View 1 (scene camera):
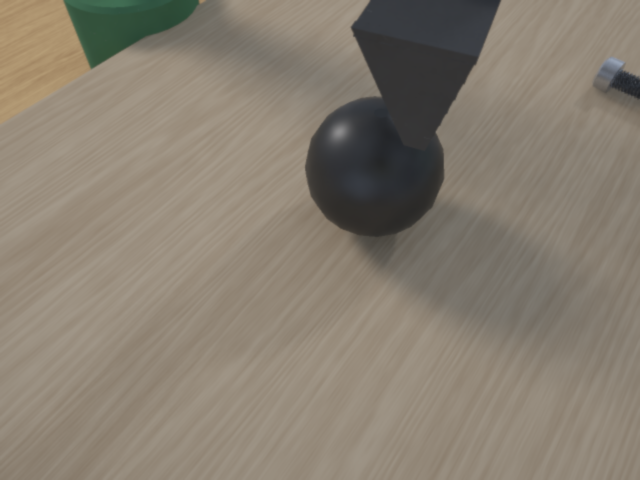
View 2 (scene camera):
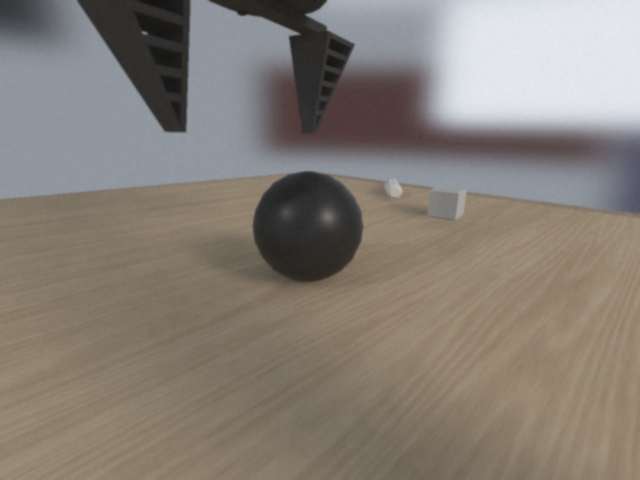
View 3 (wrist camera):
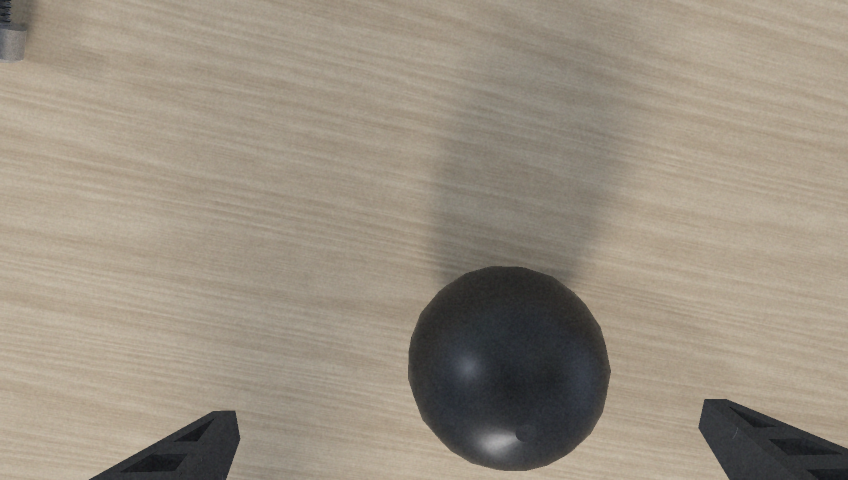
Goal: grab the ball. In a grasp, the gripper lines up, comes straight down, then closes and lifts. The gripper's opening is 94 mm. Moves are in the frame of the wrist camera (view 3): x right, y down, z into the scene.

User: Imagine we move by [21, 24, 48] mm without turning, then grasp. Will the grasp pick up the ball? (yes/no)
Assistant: no
